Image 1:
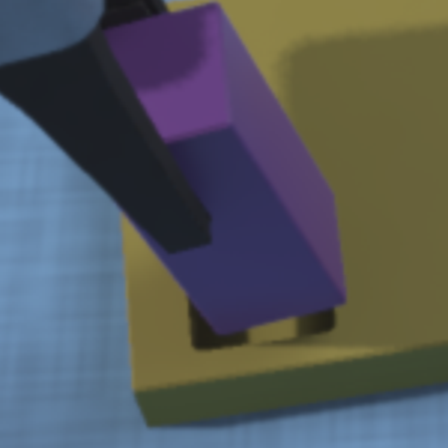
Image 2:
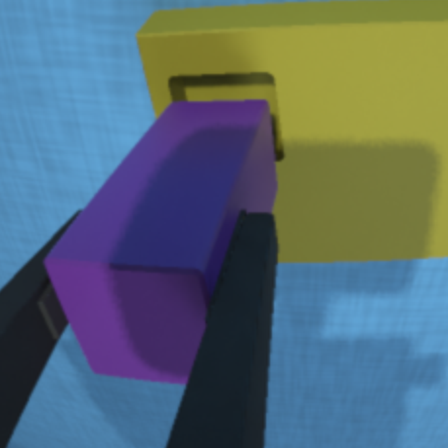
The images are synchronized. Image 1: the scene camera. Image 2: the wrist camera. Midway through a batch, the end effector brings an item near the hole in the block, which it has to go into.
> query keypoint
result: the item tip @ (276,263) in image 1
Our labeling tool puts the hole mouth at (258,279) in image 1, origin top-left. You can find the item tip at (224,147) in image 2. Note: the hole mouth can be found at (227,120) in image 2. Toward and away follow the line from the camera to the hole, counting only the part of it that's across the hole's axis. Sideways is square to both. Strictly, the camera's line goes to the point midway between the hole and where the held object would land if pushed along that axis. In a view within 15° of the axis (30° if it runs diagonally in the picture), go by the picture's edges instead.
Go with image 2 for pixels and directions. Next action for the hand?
Swing the item's rear end 4.5° right and 9.9° to the far side, pivoting on its leading end. Shift the item 1.2 mm left and 3.6 mm to the near side. Then push it straight in.

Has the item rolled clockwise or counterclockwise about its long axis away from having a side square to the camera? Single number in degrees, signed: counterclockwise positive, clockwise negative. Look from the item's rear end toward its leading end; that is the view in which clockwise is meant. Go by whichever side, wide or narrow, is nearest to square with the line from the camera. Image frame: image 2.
31.1
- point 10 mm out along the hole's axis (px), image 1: (250,250)
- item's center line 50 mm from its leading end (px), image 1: (169,108)
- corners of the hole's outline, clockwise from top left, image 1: (181,229), (322,209), (337,331), (191,353)
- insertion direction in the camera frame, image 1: [-0.01, 0.51, 0.86]
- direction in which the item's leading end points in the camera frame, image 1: [0.17, 0.47, 0.86]
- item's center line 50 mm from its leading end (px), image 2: (154,293)
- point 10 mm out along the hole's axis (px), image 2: (218,146)
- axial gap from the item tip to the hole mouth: 5.1 mm
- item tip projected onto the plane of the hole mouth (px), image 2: (228,134)
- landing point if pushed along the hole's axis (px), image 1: (280,278)
